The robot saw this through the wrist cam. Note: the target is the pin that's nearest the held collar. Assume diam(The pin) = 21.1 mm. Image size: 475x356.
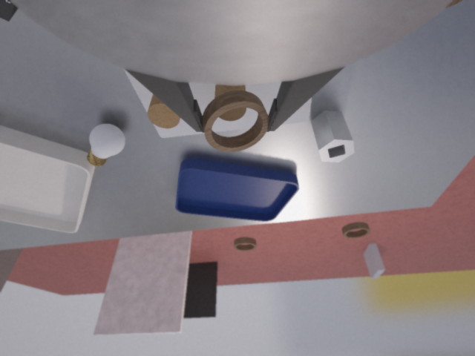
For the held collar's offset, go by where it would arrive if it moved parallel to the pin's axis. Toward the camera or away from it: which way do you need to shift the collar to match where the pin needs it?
Toward
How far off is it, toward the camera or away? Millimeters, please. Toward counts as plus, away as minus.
-4 mm
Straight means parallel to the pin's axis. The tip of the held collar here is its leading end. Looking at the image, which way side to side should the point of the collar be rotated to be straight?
Right
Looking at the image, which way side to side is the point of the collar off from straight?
Left
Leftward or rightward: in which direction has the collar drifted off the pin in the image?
Rightward
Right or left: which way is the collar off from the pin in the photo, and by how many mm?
Right, 2 mm
